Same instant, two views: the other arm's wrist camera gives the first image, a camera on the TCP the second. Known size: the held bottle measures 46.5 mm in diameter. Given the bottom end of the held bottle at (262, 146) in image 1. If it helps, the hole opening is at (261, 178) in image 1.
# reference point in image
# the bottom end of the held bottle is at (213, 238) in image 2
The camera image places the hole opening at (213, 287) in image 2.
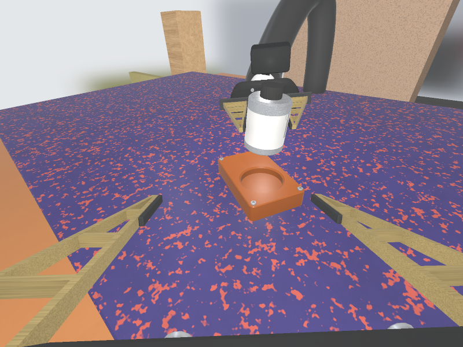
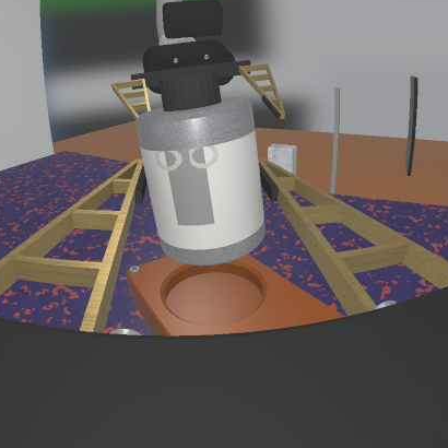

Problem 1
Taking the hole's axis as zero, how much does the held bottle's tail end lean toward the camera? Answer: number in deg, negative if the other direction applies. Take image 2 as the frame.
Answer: -2
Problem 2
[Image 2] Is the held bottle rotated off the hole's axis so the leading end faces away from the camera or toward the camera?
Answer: toward
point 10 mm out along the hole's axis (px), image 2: (212, 273)
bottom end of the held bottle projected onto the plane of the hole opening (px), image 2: (215, 302)
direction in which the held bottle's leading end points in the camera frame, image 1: [-0.06, 0.79, 0.62]
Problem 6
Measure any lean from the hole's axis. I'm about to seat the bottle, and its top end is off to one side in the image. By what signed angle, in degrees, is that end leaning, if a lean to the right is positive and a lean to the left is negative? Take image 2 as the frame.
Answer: -5°
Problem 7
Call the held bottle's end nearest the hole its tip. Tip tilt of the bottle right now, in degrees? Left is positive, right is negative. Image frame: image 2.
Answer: -5°
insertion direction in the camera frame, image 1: [0.03, 0.81, 0.58]
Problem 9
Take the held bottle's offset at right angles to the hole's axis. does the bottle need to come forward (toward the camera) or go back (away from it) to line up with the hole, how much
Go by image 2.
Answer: back, 12 mm
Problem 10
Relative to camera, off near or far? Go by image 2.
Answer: Near
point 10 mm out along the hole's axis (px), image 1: (262, 171)
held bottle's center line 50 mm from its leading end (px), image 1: (269, 105)
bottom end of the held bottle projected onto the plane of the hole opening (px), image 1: (261, 172)
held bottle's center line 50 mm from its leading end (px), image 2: (196, 129)
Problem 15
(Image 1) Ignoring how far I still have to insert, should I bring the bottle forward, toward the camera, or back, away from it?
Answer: I should bring it forward.
